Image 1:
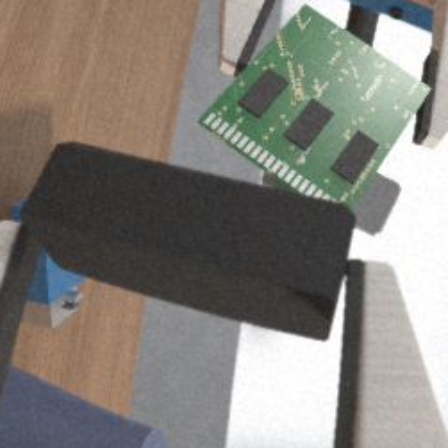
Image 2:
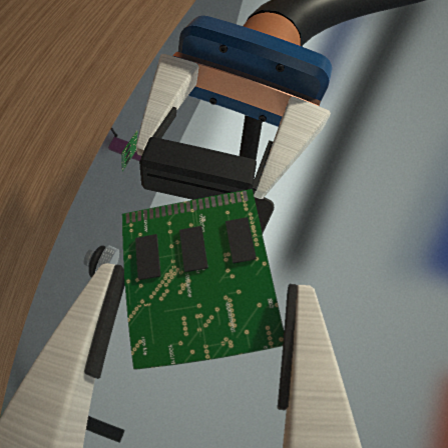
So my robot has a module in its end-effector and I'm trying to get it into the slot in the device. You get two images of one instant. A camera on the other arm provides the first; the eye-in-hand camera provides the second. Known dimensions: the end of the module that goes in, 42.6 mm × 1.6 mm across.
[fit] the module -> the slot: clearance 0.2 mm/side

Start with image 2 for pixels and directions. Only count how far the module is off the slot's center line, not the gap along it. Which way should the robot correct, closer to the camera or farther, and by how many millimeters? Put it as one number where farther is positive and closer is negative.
+31 mm
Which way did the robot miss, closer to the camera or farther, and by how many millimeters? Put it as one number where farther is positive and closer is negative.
-31 mm
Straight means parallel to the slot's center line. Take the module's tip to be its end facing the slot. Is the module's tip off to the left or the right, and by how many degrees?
The left, 19°
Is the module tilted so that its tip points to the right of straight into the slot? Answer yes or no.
no
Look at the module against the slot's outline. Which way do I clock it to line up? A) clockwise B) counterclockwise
A
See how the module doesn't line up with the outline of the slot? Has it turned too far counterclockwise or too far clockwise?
counterclockwise
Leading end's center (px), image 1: (268, 172)
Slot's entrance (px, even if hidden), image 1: (209, 209)
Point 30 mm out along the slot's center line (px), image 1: (257, 81)
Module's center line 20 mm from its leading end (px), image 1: (312, 115)
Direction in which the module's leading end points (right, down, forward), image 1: [-0.56, 0.69, -0.46]
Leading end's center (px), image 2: (185, 202)
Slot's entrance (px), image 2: (193, 184)
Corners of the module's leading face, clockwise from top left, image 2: (122, 213), (251, 188), (251, 191), (124, 215)
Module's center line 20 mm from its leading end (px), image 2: (193, 261)
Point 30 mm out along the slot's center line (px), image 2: (177, 245)
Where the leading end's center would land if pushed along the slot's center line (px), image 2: (204, 137)
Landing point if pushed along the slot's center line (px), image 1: (232, 280)
